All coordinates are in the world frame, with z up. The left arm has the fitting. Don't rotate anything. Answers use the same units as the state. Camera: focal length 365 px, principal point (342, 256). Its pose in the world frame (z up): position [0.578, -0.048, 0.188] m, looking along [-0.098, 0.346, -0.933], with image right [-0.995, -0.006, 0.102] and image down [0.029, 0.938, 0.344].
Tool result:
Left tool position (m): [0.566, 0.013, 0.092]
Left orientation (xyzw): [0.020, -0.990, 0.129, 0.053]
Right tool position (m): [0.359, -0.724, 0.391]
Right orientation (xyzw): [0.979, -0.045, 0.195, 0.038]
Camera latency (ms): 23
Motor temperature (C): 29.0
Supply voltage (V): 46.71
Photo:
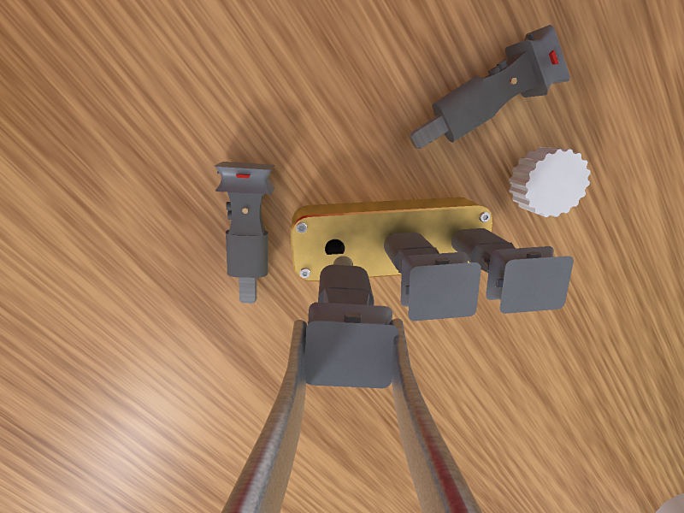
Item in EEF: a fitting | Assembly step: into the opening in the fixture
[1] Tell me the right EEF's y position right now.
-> -0.724 m
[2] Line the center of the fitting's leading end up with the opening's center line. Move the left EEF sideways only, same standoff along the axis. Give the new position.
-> [0.569, 0.009, 0.092]
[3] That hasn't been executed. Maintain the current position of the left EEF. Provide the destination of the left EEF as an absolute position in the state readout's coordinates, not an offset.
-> [0.566, 0.013, 0.092]
